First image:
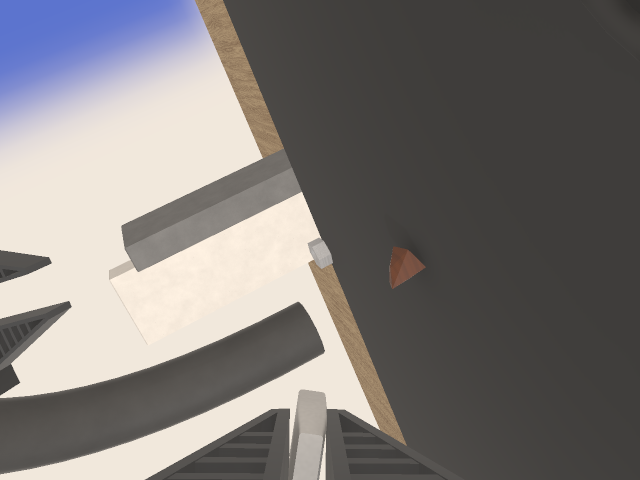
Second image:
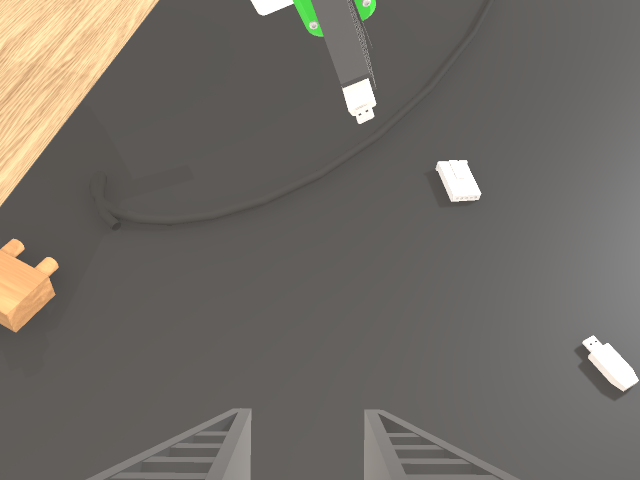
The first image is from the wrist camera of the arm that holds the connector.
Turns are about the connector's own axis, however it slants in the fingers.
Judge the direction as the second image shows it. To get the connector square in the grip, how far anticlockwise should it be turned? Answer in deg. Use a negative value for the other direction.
-7.7

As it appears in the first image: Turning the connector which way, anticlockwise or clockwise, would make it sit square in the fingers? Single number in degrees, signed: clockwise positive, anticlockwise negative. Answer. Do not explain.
-7.7

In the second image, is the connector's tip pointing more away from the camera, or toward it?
Toward

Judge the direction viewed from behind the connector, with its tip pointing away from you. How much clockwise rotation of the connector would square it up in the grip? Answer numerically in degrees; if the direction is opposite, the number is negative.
-7.7

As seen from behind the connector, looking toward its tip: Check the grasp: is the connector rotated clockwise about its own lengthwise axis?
Yes
